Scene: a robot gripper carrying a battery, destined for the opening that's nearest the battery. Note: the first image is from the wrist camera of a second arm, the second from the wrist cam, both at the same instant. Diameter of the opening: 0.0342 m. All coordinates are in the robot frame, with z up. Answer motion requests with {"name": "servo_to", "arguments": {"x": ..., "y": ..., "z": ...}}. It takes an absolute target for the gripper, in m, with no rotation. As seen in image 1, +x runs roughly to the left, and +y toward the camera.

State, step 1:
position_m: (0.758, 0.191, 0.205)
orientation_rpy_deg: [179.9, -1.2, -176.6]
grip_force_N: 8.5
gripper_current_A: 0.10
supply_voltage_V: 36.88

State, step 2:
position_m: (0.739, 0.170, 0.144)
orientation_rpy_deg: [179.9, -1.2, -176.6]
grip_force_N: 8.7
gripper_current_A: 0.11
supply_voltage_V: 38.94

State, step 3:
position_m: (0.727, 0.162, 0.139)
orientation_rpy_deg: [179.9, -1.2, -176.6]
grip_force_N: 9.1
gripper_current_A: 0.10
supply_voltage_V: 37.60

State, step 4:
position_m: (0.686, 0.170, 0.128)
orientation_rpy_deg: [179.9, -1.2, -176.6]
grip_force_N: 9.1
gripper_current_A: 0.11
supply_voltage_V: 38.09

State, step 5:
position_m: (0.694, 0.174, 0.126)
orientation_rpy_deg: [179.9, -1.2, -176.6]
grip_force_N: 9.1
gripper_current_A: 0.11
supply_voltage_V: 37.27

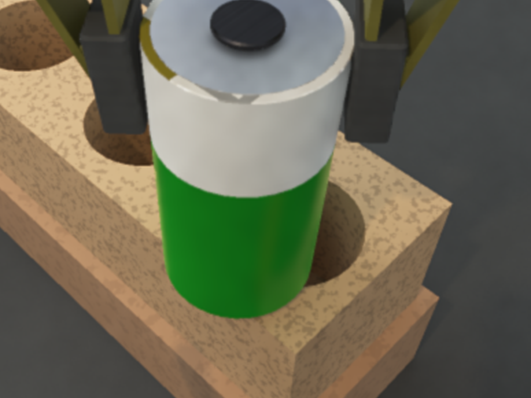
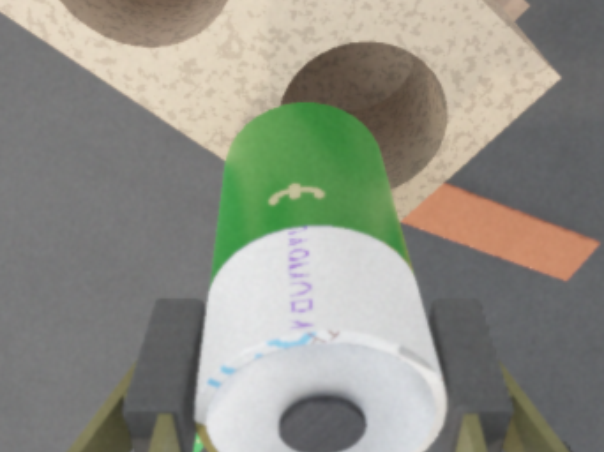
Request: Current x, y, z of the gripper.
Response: (0.694, 0.174, 0.126)
